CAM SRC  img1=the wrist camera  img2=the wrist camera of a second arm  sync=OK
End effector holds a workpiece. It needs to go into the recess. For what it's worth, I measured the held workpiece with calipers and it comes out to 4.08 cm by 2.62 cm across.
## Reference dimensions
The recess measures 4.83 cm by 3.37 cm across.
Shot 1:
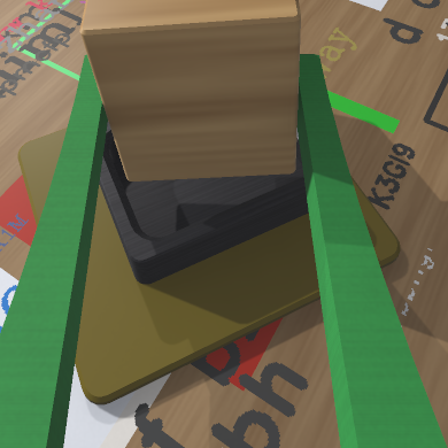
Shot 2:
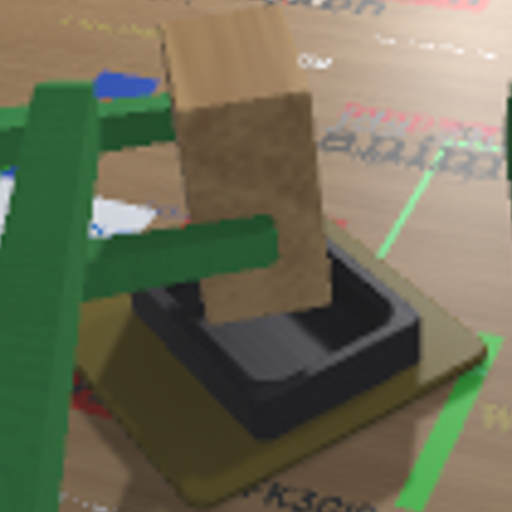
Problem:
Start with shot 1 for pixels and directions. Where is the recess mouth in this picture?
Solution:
(208, 150)
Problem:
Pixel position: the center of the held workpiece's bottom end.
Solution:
(210, 134)
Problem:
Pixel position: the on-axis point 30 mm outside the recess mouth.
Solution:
(204, 74)
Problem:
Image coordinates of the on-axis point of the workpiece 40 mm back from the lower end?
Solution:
(194, 20)
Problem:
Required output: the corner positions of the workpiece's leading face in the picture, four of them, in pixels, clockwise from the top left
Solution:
(137, 101), (283, 93), (293, 172), (129, 180)
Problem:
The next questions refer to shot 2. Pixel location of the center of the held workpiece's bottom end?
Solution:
(257, 261)
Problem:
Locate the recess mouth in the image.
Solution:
(267, 290)
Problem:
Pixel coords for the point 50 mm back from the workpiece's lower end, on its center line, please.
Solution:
(230, 57)
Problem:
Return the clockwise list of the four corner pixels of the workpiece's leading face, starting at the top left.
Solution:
(191, 222), (299, 204), (329, 305), (210, 325)
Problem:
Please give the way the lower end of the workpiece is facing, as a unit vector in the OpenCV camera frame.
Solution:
[0.09, 0.89, 0.46]
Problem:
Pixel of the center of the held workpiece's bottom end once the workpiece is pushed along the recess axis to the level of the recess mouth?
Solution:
(261, 293)
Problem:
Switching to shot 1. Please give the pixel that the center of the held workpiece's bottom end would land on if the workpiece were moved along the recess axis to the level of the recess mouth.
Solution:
(211, 155)
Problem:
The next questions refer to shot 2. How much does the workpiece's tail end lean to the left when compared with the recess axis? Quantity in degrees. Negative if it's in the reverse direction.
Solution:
0.7
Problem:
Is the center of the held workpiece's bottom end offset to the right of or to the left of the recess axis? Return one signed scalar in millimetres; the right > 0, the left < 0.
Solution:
-1.5
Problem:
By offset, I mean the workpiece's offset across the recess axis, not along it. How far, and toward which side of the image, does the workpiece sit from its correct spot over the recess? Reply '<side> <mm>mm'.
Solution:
left 1.5mm
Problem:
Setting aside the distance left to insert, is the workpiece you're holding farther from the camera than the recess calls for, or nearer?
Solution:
Nearer
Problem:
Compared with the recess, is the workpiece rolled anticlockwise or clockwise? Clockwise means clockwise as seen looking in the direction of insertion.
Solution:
clockwise
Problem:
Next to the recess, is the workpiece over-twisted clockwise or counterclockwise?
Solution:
clockwise
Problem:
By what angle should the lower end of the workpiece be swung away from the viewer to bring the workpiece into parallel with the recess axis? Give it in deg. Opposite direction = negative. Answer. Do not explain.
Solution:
2.7
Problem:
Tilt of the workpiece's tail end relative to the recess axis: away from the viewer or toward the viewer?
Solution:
away
